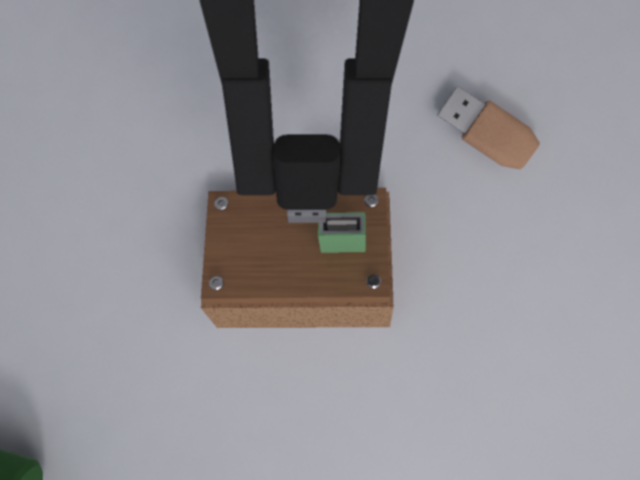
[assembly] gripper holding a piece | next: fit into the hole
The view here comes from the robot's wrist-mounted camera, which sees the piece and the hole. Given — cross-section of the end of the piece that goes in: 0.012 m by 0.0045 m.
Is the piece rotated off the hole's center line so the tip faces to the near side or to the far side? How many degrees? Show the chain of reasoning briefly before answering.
If it were straight, the piece would be seen about 23° from end-on
It's seen about 29° from end-on
Its back end leans 29 - 23 = 6° to the far side, so its tip points to the near side
Answer: Near side, 6°

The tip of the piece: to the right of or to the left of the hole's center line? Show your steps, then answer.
Tip at (306, 216), hole at (341, 224)
Gap along the axis ≈ 10.4 mm
Pushed straight in, it lands at (309, 228)
Its miss has a component of 32.9 px left
Scale that way ≈ 3.04 px/mm
Offset = 32.9 / 3.04 = 10.8 mm
Answer: Left

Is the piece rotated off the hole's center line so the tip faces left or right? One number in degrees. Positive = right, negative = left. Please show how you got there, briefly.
Tip at (306, 216)
30 mm back along its center line: (306, 163)
If it were straight, that would be at (298, 174)
The difference has a component of 10.0 px right
At about 3.7 px/mm, that's 10.0 / 3.7 = 2.7 mm
Its back end leans asin(2.7 / 30) = 5° that way, so its tip points left
Answer: -5

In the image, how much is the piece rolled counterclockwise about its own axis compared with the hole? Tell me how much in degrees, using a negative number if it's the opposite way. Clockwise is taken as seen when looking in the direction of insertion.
1

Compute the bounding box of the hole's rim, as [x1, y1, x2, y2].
[323, 216, 360, 231]

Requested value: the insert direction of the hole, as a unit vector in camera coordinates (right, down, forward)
[0.08, 0.35, 0.94]

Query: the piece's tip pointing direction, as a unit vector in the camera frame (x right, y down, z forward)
[0.00, 0.45, 0.89]

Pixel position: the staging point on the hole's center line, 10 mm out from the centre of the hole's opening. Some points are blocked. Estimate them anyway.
(340, 212)

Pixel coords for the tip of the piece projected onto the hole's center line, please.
(340, 211)

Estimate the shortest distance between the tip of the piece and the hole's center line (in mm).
10.8 mm
